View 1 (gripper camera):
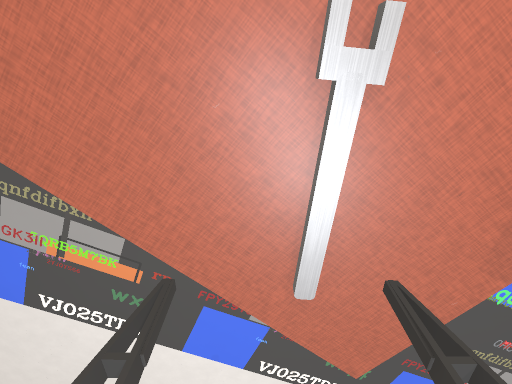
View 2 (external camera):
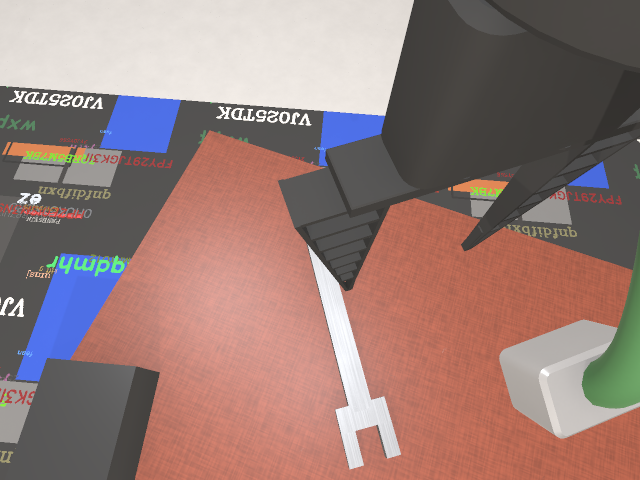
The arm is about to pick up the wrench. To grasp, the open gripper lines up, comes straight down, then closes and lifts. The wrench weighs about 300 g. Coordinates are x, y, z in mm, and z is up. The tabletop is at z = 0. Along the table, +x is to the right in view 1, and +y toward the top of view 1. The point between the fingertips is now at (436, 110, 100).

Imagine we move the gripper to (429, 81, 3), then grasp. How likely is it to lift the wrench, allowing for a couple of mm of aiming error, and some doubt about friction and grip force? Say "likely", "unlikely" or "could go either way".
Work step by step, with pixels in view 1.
Open fingertips: (210, 218) and (309, 218)
Their height above the table: 3 mm
Way in: a finger hits the wrench at (311, 225).
Answer: unlikely
